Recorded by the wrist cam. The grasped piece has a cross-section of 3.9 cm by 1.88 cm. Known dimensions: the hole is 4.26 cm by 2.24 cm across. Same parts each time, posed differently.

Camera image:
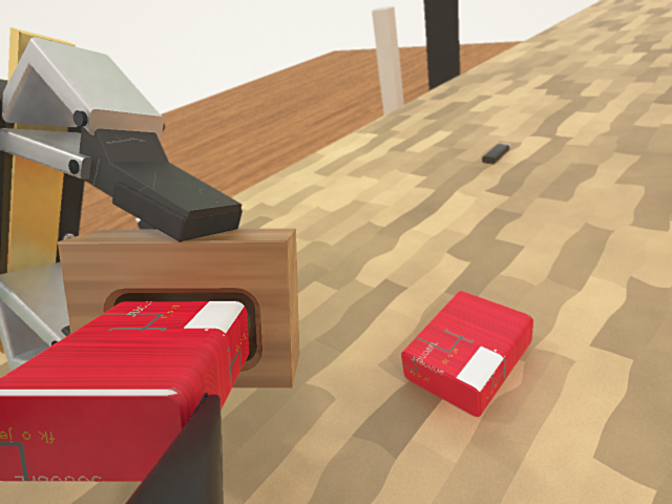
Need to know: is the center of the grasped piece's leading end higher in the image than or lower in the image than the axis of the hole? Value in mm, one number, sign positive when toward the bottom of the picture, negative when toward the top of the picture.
0.0

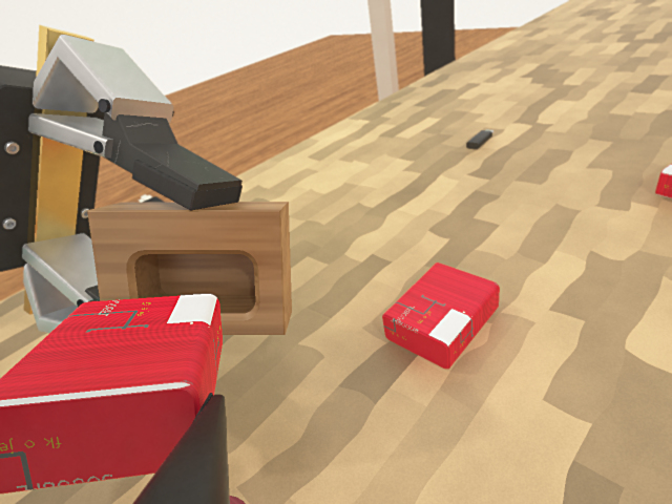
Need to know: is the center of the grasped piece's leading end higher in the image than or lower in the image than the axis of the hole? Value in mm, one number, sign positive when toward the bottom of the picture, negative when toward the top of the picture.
3.8

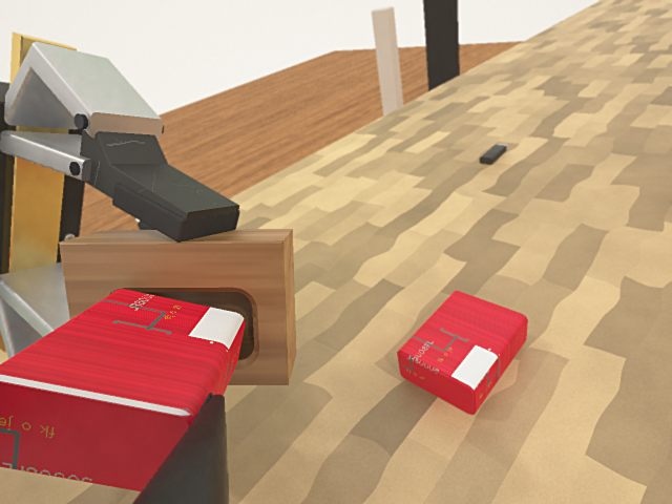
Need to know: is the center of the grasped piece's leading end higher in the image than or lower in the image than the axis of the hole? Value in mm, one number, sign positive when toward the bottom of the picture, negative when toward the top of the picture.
-1.1

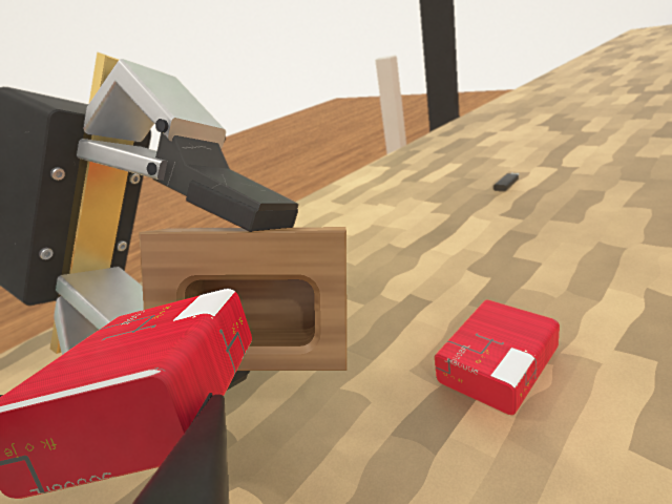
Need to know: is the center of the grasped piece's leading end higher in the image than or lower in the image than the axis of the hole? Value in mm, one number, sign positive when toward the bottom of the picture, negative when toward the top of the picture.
1.9

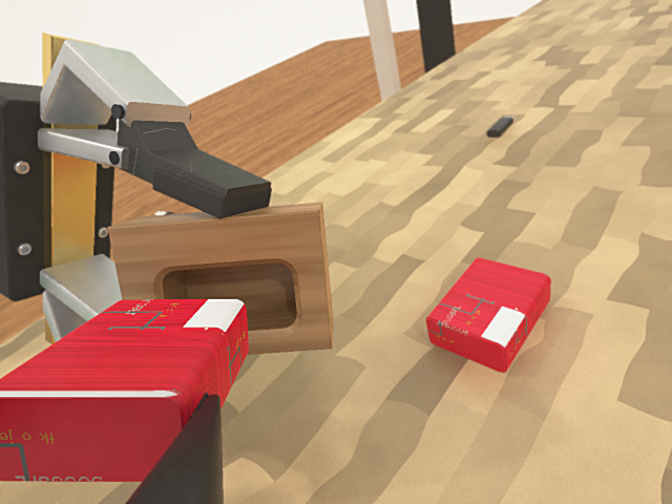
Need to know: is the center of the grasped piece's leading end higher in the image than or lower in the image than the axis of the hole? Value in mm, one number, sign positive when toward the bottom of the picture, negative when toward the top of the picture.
4.2

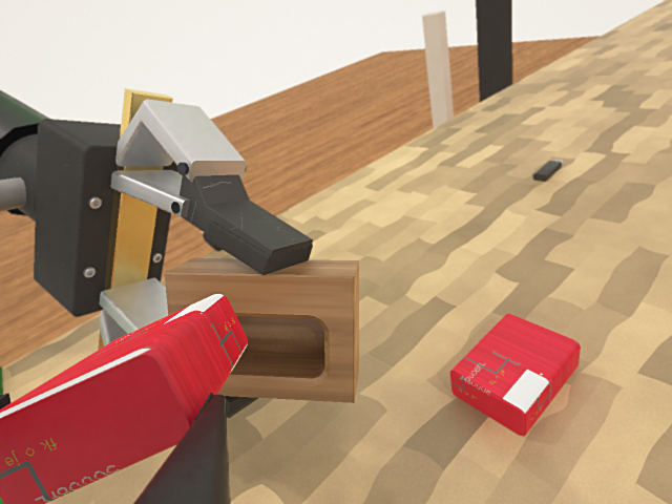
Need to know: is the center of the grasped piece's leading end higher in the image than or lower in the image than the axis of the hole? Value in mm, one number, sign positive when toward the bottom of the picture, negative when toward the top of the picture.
-10.7
